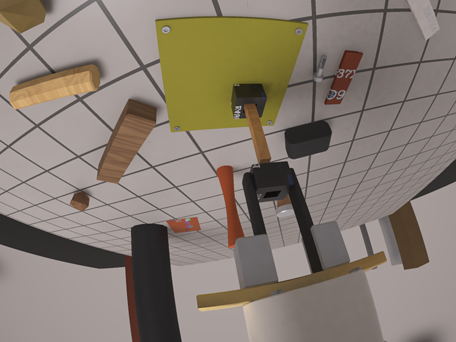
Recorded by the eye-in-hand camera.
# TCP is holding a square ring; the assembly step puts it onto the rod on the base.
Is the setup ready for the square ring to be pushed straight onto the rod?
Yes. It's lined up and straight, so guide it straight on.
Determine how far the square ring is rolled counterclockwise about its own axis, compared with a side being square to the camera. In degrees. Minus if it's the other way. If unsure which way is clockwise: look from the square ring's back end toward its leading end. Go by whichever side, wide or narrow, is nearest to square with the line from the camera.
-20
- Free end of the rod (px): x=264, y=161
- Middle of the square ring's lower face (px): x=266, y=171
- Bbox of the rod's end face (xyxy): [258, 158, 271, 165]
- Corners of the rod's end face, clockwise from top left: x=260, y=159, x=271, y=158, x=268, y=164, x=258, y=165
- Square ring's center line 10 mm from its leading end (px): x=270, y=187
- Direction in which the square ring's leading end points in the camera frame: [-0.15, -0.87, 0.47]
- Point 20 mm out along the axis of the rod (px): x=272, y=192
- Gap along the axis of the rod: 6.3 mm
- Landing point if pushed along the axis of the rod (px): x=263, y=162
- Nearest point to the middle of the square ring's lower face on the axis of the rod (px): x=267, y=171
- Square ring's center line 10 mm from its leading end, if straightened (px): x=270, y=187
